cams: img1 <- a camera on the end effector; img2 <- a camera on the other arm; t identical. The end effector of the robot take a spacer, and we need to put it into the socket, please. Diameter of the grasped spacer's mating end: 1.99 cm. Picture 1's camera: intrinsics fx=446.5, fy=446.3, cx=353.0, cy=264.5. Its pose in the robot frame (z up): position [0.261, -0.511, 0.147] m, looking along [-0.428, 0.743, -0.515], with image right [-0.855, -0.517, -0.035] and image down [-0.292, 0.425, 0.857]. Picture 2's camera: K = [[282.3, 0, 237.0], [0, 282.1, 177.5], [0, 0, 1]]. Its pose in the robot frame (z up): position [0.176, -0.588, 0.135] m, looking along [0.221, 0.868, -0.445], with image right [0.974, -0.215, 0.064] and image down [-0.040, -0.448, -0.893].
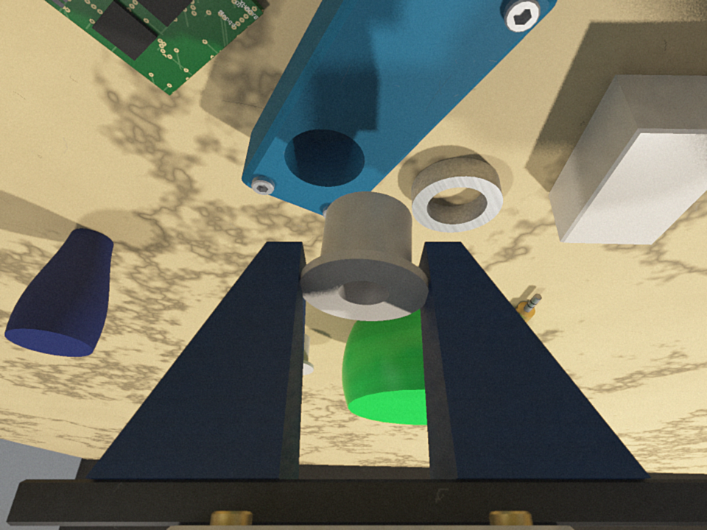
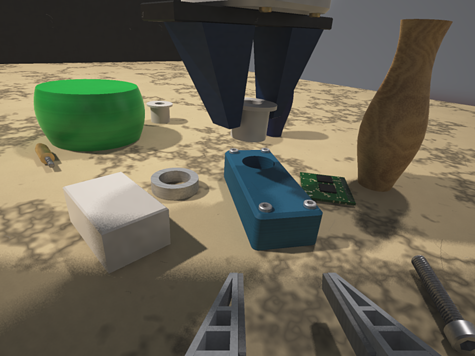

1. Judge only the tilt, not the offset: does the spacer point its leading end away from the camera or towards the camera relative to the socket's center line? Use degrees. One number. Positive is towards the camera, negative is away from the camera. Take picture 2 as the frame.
1

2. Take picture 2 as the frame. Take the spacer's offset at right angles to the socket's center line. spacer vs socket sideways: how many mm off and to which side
7.4 mm, left

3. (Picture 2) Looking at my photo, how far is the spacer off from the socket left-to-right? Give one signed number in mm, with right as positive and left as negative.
-7.4 mm

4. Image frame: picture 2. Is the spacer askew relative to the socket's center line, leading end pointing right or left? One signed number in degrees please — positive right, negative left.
-2

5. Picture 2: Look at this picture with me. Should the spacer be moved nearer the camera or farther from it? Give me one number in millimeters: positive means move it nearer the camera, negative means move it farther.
-8.7 mm

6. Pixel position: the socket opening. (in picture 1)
[324, 160]

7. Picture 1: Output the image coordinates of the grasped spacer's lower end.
[368, 220]

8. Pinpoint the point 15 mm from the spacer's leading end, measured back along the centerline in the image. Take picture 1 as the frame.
[364, 276]

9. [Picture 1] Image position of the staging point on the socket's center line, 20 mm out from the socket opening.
[318, 224]

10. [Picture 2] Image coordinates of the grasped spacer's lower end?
[248, 136]

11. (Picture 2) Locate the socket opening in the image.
[258, 162]

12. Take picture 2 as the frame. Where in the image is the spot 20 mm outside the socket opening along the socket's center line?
[261, 130]

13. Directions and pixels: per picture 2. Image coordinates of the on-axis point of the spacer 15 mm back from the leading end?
[251, 109]

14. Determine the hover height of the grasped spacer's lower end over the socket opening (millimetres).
18.5 mm

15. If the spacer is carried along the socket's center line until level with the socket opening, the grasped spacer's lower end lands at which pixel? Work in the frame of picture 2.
[245, 166]

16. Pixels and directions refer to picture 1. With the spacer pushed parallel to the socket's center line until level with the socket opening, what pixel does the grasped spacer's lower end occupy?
[370, 160]

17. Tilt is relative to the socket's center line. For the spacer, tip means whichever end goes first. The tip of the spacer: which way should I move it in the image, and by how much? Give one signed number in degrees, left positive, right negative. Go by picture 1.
2°

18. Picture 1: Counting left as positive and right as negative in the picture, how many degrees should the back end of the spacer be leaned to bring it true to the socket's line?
-2°
